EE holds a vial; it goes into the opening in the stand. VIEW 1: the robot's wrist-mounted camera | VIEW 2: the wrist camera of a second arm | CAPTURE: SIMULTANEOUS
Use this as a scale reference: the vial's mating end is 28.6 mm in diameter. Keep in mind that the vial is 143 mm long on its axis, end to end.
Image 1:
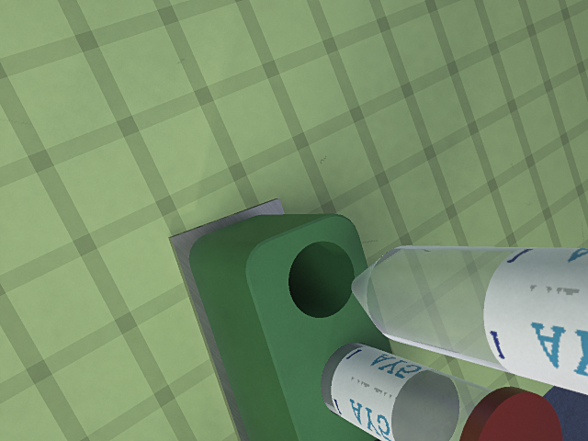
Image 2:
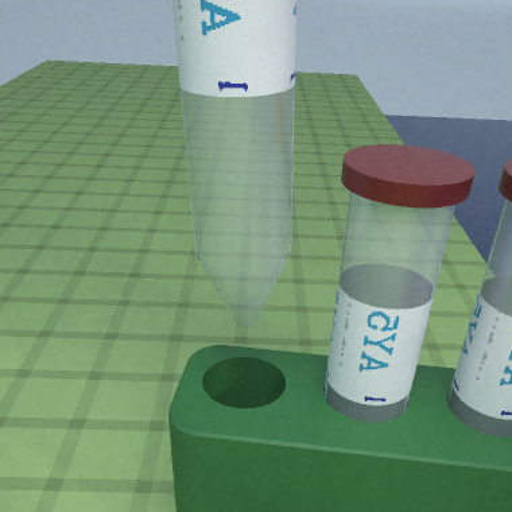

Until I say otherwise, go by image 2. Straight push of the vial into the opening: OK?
Not yet. Swing the vial's back end 2.8° to the right, pivoting on its tip. Then guide it straight in.
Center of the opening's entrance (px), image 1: (322, 279)
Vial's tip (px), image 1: (360, 286)
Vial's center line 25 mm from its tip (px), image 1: (405, 293)
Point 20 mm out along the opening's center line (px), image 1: (352, 285)
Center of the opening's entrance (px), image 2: (244, 381)
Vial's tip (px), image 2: (245, 320)
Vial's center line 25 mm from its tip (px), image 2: (243, 250)
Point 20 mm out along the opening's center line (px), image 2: (245, 333)
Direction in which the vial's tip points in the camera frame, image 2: [0.00, 0.79, 0.61]
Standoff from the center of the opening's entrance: 24.9 mm
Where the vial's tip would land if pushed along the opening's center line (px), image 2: (244, 381)
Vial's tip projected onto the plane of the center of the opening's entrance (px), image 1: (322, 279)
